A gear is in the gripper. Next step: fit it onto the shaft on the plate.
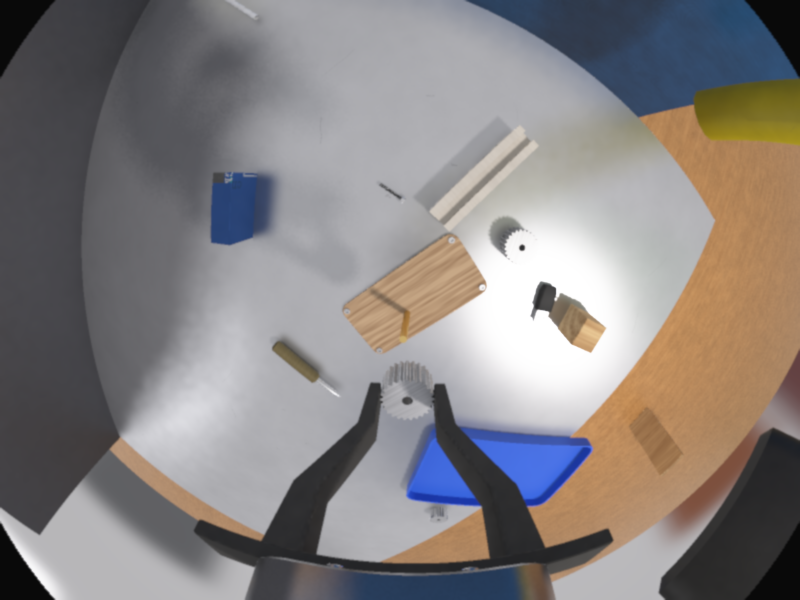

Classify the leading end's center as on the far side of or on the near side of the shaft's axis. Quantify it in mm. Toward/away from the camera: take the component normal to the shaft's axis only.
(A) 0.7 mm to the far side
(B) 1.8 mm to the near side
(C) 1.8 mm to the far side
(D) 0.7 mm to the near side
C
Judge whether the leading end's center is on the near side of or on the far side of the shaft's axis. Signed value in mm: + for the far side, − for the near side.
1.8
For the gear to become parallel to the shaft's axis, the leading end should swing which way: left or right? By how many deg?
Right, 3°
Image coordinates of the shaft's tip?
(403, 339)
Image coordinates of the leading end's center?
(407, 381)
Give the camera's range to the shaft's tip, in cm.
19.6 cm
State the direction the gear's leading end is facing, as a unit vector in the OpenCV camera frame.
[0.03, -0.35, 0.94]
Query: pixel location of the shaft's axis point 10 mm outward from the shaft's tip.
(402, 346)
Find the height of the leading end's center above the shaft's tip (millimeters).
43.9 mm
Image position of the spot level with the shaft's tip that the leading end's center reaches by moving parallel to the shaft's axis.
(411, 342)
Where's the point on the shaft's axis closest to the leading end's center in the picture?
(397, 377)
